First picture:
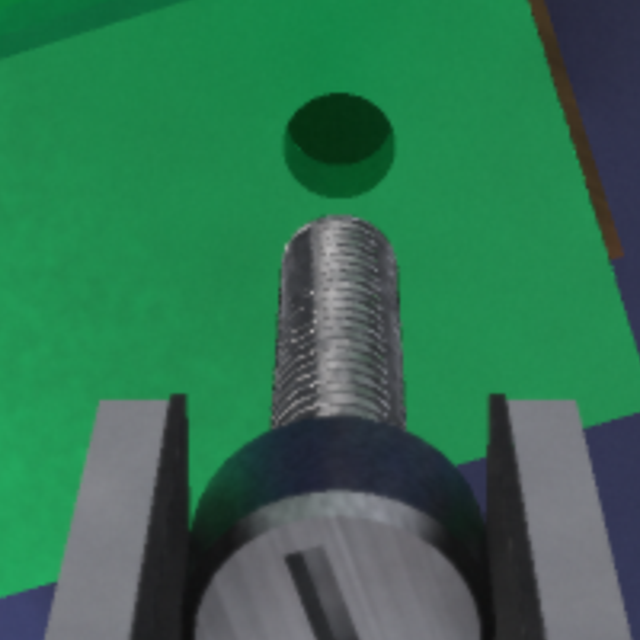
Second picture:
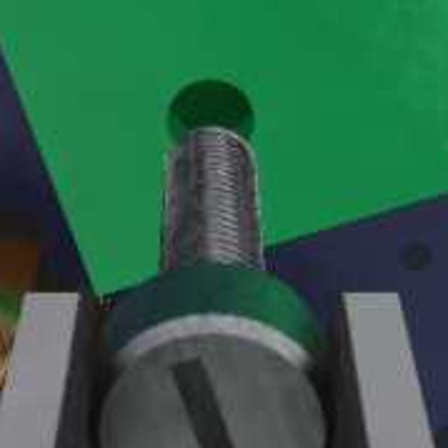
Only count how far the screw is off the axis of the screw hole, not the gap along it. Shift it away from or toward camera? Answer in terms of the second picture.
Away
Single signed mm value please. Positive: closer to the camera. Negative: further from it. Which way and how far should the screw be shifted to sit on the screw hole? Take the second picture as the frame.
-2.3
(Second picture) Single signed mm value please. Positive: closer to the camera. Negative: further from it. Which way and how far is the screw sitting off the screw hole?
2.3
